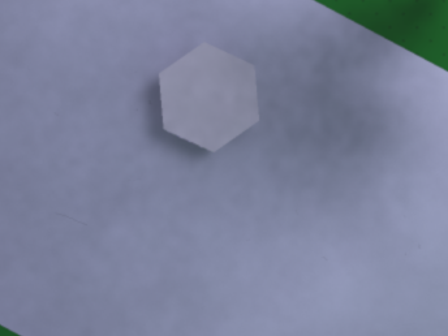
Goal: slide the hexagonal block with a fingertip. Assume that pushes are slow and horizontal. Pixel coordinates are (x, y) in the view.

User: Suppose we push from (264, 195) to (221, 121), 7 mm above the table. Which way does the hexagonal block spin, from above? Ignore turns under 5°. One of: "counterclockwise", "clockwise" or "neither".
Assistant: neither
